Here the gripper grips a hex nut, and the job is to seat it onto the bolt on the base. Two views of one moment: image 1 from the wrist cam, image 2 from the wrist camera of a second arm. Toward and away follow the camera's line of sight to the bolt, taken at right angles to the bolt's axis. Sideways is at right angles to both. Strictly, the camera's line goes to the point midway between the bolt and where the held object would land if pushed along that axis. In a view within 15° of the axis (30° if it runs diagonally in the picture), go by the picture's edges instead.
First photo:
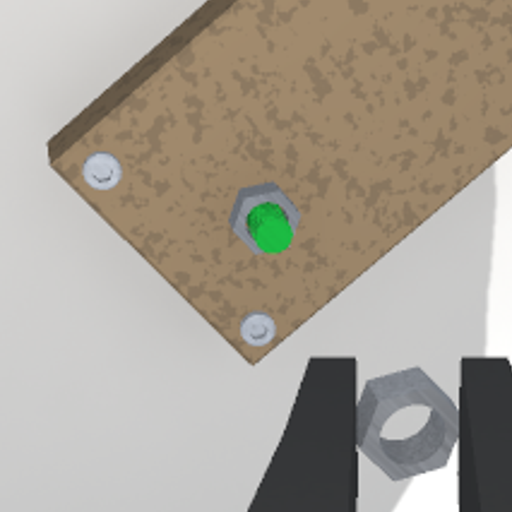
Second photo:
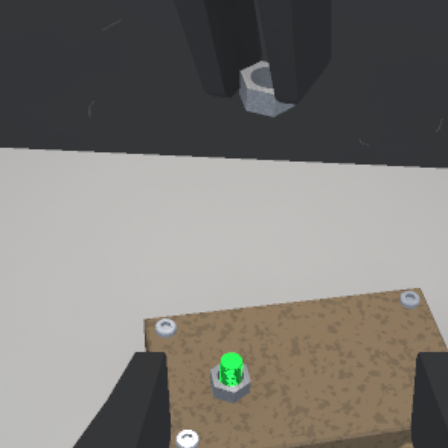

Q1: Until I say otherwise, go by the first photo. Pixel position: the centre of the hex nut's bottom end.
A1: (399, 411)
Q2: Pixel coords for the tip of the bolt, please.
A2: (274, 236)
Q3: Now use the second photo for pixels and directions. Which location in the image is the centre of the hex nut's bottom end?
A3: (266, 100)
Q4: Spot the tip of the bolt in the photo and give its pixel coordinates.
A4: (231, 360)
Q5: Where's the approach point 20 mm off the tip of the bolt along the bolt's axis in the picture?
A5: (235, 308)
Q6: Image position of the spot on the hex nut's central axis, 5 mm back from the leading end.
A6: (268, 78)
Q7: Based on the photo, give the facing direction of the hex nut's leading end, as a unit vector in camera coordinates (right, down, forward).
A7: [-0.08, 0.62, 0.78]
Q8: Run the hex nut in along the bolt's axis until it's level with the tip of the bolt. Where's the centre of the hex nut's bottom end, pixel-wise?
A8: (245, 340)
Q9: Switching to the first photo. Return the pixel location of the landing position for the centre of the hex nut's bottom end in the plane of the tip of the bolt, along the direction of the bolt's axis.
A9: (273, 188)
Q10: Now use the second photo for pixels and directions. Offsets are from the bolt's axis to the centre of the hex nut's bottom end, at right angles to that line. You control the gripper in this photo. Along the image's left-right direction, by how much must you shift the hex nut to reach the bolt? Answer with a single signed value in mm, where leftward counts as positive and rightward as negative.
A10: +3.2 mm
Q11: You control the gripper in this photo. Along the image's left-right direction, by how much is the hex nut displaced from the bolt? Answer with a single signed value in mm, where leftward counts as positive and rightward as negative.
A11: -3.2 mm
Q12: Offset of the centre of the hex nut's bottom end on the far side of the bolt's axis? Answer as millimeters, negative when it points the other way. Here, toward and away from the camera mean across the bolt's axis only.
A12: 7.1
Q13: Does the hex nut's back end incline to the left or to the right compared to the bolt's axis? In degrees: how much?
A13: 0 degrees
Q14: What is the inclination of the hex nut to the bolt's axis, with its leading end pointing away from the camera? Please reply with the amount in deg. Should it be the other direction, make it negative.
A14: 0
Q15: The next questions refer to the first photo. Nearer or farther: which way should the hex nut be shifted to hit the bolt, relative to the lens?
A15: Farther
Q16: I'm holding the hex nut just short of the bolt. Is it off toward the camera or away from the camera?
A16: It's off toward the camera.
